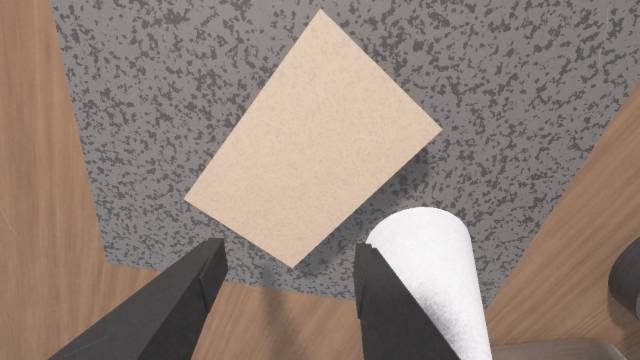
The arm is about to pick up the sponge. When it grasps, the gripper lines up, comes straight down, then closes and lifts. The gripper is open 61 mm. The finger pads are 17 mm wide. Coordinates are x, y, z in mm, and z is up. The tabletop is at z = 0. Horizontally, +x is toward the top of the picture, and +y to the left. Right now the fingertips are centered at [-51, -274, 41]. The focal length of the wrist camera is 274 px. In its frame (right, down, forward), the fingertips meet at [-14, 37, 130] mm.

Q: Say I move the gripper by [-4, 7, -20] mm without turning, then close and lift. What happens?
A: It slips out as the fingers close.

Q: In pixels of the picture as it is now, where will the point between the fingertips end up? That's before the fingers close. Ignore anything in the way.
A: [282, 236]

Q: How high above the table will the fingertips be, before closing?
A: 21 mm

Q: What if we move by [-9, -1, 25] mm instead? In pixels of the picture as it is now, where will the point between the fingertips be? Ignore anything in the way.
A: [286, 316]

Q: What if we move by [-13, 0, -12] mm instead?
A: [294, 259]
